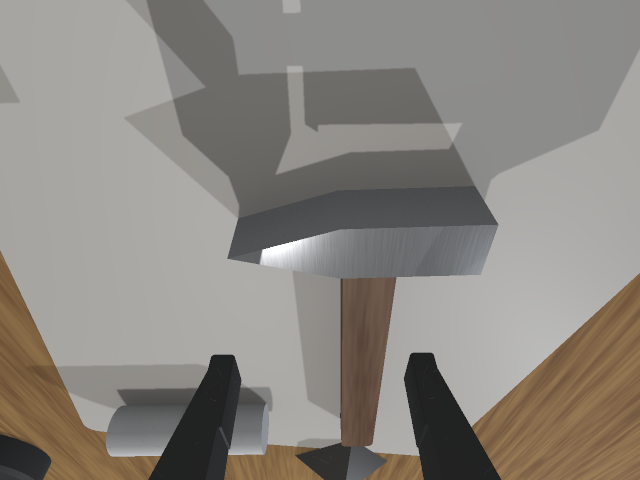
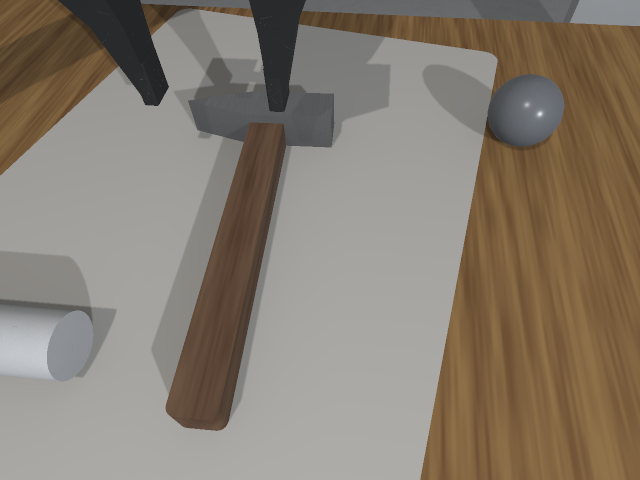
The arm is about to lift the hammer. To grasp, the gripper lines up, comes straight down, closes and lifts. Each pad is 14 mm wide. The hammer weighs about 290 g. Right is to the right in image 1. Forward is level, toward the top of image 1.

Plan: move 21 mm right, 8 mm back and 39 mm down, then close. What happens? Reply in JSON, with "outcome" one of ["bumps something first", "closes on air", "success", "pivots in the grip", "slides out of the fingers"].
{"outcome": "success"}

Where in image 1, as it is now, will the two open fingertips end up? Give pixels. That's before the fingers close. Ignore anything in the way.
(305, 294) and (435, 293)

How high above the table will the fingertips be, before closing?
6 mm

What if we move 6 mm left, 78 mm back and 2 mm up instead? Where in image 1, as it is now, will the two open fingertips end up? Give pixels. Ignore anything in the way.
(248, 461) and (368, 460)

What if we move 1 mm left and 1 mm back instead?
(236, 368) and (403, 367)

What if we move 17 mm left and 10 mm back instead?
(194, 383) and (353, 382)
